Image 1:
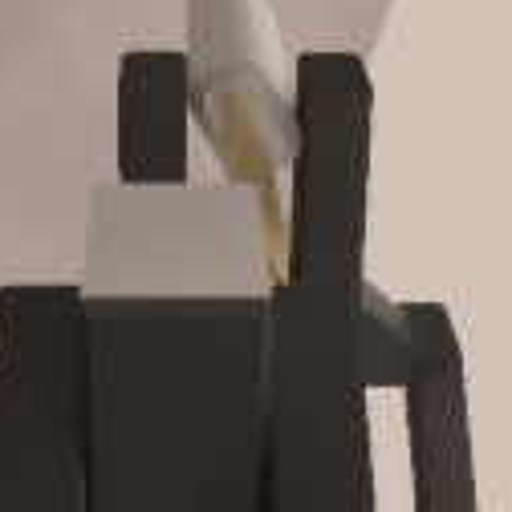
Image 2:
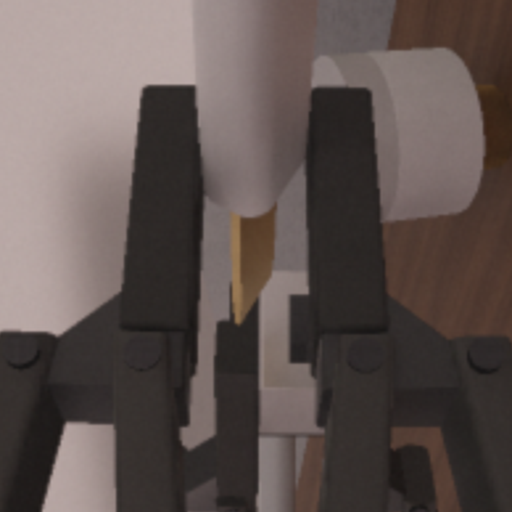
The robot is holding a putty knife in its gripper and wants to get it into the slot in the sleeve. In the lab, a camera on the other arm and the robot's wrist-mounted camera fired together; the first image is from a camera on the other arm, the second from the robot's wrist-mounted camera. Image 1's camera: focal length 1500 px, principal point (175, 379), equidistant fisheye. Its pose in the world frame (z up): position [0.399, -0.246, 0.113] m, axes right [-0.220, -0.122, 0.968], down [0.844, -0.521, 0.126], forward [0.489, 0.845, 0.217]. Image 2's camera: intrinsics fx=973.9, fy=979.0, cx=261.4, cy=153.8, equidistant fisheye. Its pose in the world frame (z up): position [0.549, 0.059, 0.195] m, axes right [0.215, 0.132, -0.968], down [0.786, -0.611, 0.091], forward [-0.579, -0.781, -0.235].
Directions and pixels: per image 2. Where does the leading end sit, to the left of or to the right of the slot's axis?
Left

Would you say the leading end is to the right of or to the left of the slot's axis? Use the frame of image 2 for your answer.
Left

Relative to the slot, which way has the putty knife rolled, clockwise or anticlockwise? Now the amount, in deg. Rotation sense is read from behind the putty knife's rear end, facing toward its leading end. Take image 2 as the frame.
Clockwise, 29°

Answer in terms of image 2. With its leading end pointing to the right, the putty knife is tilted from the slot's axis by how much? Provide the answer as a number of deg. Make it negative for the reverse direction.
0

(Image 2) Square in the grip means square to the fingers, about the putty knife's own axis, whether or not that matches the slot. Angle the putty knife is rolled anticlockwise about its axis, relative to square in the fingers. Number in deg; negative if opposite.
-29
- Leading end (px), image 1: (261, 251)
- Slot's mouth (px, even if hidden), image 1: (175, 300)
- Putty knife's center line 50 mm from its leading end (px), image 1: (242, 102)
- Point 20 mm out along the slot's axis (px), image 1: (175, 222)
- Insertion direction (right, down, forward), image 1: [0.00, 0.50, -0.87]
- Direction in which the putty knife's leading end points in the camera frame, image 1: [0.00, 0.50, -0.87]
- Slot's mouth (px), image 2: (301, 328)
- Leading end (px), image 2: (253, 299)
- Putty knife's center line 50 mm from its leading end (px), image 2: (255, 136)
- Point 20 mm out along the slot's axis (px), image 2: (305, 279)
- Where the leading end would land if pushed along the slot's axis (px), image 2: (253, 328)
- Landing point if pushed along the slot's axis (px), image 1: (267, 302)
